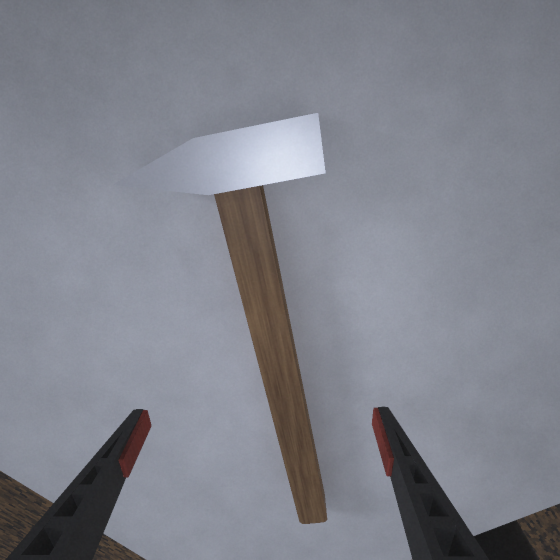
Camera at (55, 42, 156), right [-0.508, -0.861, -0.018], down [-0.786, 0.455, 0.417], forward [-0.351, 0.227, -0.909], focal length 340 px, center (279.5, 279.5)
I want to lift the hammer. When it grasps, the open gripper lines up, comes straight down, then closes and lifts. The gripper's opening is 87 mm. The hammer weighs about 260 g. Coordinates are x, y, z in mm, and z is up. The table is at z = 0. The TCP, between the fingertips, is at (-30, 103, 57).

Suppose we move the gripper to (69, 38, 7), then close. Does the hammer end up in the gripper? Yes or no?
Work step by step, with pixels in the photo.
Open fingertips: (165, 88) and (394, 79)
Their height above the table: 7 mm
Way in: clear.
Between the pads: nothing. They close 6 mm to the side of it.
Answer: No

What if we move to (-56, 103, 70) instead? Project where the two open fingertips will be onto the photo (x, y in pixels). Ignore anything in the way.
(182, 486) and (408, 485)

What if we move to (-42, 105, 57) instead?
(164, 438) and (379, 436)

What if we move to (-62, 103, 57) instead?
(198, 465) and (404, 464)
